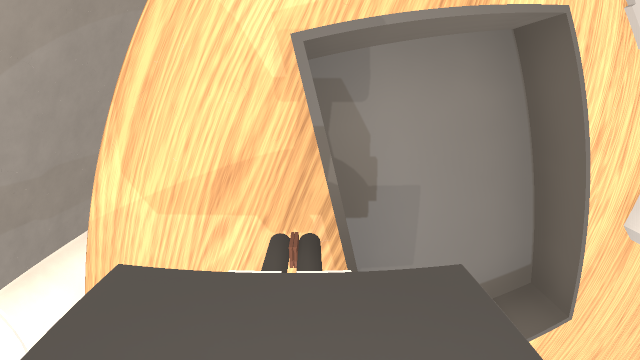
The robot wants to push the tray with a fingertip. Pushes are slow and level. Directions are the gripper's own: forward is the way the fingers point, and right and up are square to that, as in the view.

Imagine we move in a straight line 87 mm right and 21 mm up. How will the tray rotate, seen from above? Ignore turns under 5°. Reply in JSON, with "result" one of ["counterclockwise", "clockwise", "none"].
{"result": "none"}
